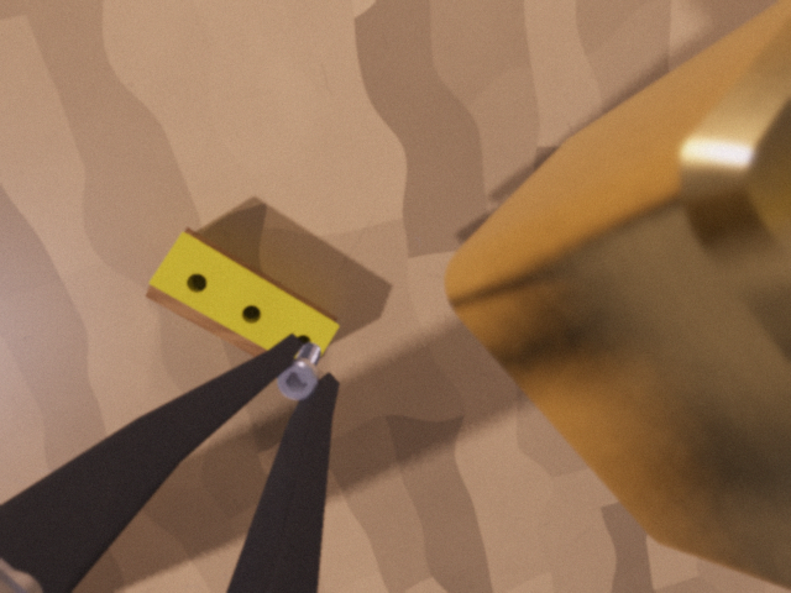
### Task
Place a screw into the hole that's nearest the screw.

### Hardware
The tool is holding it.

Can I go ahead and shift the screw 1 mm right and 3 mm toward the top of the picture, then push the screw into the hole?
Not yet. That move goes the wrong way. Tilt the screw's rear end 13 degrees right and 4 degrees toward the top of the picture, pivoting on its tip. Move the screw 1 mm right and 3 mm toward the bottom of the picture. Then slide it straight in.
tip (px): (311, 352)
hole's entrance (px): (302, 343)
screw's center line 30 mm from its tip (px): (299, 375)
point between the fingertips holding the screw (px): (303, 369)
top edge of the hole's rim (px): (302, 334)
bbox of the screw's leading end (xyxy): [301, 342, 321, 362]
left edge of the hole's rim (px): (293, 344)
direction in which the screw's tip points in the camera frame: [-0.04, -0.14, 0.99]
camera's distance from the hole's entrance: 23.9 cm
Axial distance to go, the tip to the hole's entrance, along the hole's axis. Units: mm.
Can't tell exactly from nearly end-on: roughly 24 to 49 mm. A side view would settle it.
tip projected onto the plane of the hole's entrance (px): (301, 337)
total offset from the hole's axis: 3 mm
